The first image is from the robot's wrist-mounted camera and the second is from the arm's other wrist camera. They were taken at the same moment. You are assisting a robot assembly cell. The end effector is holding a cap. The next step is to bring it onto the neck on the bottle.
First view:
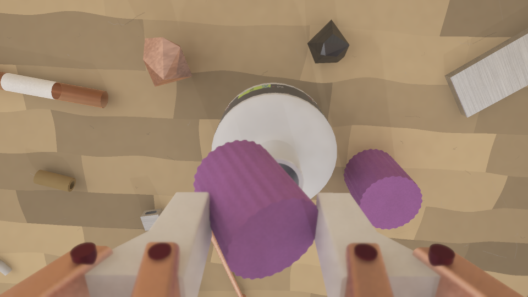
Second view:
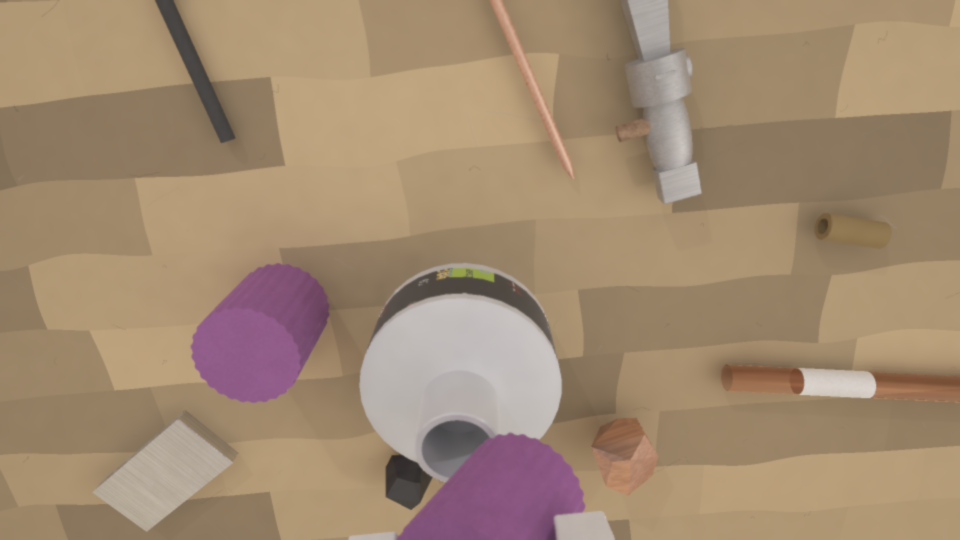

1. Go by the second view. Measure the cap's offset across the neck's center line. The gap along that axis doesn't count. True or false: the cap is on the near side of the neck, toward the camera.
False

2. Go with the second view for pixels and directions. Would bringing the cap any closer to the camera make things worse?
No

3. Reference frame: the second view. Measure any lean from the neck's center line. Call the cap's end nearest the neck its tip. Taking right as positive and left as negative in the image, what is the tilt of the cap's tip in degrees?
27°

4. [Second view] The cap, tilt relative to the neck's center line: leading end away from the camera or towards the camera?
Away

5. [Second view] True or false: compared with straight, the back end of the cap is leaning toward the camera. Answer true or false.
true

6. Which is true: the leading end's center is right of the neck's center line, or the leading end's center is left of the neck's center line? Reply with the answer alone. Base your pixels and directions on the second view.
Right
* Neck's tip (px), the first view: (276, 183)
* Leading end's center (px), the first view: (234, 176)
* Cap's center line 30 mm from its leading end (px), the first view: (274, 237)
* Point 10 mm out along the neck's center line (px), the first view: (277, 197)
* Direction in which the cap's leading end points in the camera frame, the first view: [-0.43, -0.48, 0.76]
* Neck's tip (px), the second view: (457, 450)
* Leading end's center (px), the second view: (524, 490)
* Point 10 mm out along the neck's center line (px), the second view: (455, 479)
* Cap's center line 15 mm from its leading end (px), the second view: (496, 530)
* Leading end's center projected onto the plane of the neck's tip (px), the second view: (522, 467)
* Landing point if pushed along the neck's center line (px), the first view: (236, 166)
